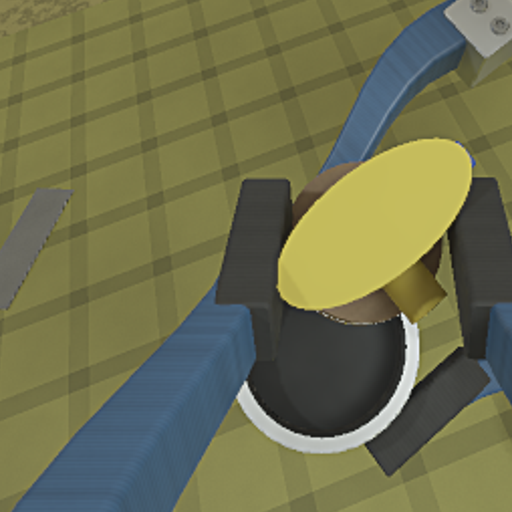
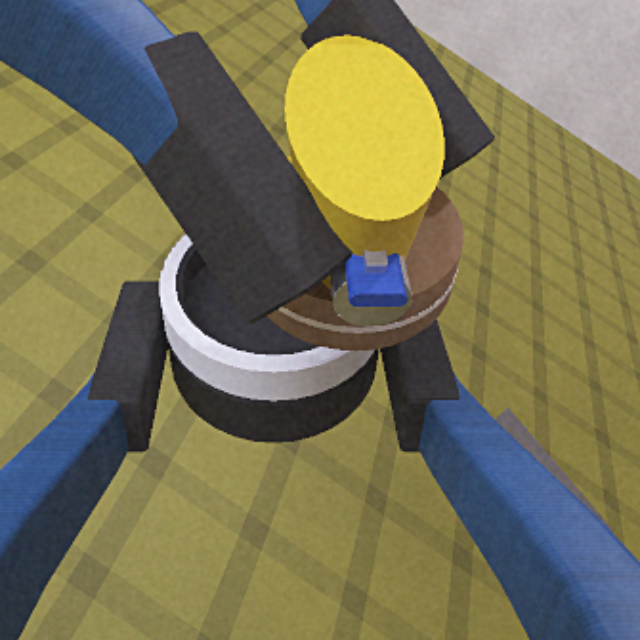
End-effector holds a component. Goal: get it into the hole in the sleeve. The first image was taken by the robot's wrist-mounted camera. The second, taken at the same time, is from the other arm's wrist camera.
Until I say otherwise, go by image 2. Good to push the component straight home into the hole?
No. Move the component 12.3 mm left and 15.4 mm farther from the camera. Then push it straight in.
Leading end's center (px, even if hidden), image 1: [358, 247]
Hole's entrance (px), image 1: [325, 345]
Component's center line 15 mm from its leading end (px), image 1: [367, 234]
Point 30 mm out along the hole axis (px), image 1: [336, 338]
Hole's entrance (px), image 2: [273, 275]
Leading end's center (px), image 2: [346, 271]
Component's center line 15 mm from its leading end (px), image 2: [353, 196]
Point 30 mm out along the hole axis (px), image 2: [273, 146]
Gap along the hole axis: 17.7 mm
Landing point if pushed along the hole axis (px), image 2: [339, 343]
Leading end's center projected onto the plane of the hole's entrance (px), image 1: [349, 259]
